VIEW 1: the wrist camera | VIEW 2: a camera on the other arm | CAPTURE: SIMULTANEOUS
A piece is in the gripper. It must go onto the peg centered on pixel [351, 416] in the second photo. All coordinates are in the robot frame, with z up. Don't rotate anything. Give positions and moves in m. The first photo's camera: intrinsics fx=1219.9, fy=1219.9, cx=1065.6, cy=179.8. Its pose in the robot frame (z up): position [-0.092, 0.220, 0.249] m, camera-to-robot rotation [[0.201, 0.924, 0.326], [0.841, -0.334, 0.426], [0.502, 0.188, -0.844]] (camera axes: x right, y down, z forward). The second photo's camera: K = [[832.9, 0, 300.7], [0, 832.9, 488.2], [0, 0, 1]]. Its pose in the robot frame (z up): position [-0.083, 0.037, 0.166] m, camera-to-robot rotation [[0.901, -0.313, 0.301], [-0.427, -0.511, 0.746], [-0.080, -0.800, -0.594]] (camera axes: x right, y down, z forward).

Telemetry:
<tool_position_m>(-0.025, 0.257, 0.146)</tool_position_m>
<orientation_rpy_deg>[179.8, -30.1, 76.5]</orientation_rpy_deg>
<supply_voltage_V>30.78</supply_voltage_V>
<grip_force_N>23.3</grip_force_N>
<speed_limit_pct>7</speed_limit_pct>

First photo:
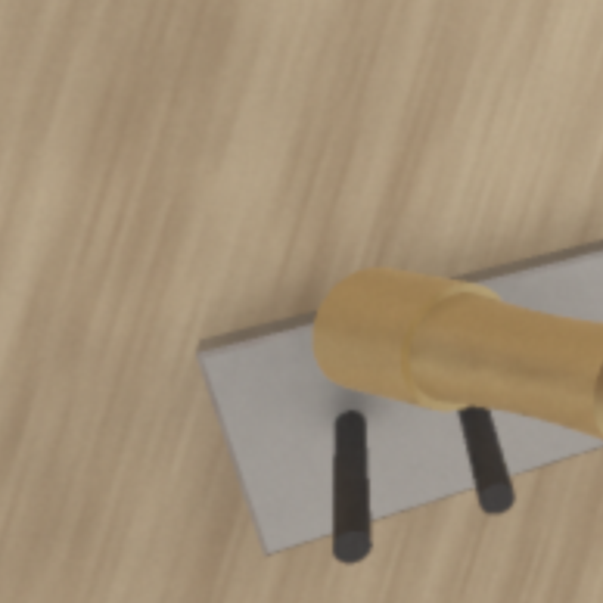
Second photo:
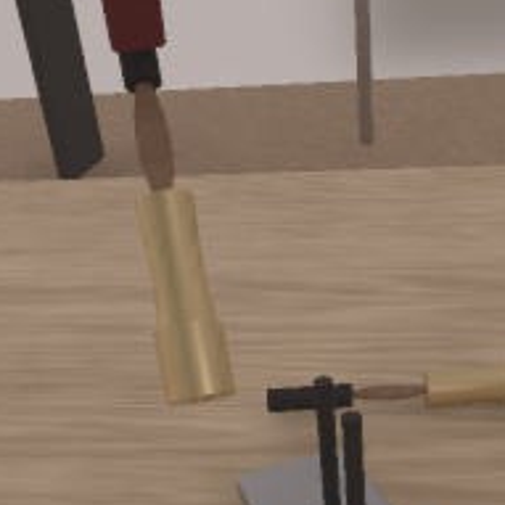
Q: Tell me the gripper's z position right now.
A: 0.146

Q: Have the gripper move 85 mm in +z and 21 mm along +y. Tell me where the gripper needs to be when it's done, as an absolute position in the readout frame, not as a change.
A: (-0.025, 0.278, 0.231)

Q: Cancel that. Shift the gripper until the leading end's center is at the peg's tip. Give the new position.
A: (0.007, 0.243, 0.138)
